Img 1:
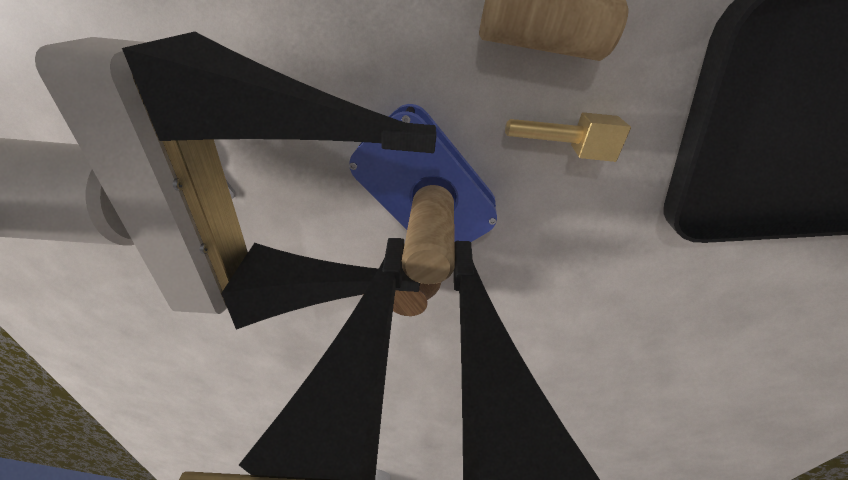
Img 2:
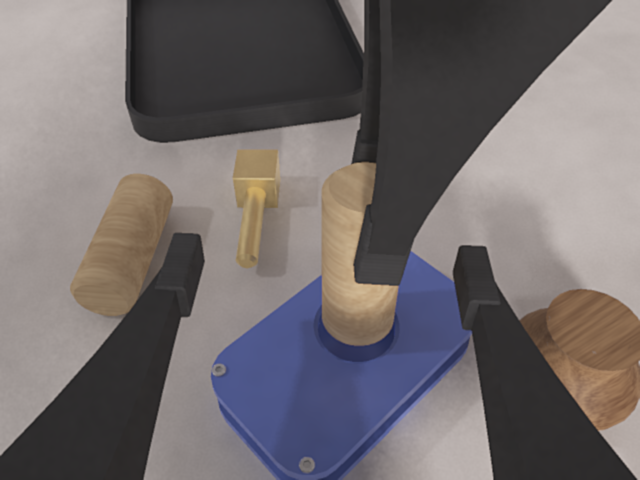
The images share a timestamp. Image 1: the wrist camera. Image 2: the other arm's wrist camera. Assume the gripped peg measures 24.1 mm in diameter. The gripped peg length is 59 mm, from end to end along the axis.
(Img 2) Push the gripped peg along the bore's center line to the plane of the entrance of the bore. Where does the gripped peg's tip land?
(356, 325)
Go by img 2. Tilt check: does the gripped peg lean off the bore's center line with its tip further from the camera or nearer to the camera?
nearer
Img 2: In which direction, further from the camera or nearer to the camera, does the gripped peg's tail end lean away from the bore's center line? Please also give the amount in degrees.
3° further
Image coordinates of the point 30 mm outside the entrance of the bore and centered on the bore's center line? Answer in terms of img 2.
(360, 271)
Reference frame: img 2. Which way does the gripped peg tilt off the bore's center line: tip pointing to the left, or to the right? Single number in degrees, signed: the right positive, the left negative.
0
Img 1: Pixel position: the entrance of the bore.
(433, 198)
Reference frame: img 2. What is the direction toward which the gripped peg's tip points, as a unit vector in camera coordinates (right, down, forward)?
[0.00, 0.69, 0.72]
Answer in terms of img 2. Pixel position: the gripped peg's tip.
(357, 318)
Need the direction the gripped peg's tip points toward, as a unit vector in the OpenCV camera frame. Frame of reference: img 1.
[0.07, -0.59, 0.81]
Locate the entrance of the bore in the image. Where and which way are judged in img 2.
(356, 325)
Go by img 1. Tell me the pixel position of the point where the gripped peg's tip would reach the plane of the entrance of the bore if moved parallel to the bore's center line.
(434, 198)
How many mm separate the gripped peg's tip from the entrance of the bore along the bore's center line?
3.9 mm
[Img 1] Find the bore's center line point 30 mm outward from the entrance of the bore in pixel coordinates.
(428, 226)
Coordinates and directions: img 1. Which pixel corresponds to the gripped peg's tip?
(433, 202)
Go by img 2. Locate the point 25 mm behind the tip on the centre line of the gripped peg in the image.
(360, 270)
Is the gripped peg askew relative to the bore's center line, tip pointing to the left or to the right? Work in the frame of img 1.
left
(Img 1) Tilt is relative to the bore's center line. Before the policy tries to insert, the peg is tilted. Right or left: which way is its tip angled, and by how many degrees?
Left, 3 degrees
